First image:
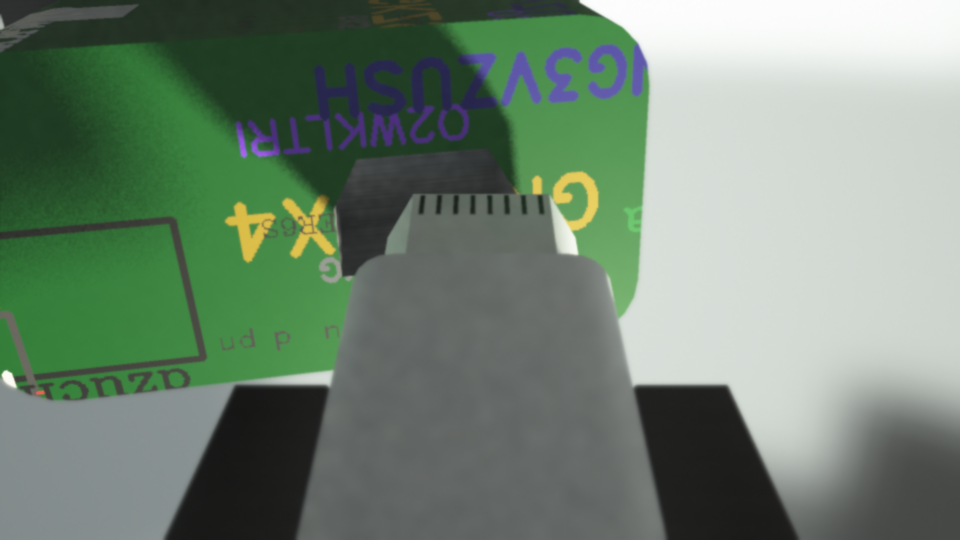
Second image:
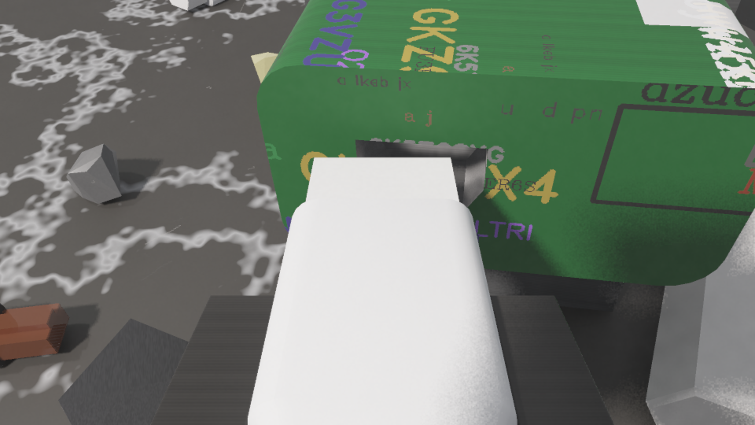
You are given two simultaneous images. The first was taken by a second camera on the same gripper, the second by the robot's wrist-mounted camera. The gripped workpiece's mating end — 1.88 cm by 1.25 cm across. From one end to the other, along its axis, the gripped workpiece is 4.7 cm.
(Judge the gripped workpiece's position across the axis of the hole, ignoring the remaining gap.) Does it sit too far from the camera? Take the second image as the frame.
No.

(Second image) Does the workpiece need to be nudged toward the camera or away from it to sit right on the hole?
Away from it

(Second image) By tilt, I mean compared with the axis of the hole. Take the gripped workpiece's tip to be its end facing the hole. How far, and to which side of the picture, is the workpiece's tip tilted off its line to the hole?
8° to the left

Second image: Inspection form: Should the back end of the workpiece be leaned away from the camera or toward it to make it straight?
The back end should be leaned 10° away from the camera.

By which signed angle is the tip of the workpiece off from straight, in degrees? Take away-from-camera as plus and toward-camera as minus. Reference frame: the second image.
+10°

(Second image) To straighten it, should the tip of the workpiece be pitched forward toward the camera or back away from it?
The tip should be pitched forward toward the camera.

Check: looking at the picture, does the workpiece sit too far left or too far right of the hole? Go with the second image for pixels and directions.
Too far left

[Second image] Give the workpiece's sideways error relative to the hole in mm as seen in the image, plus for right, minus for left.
-5.0 mm
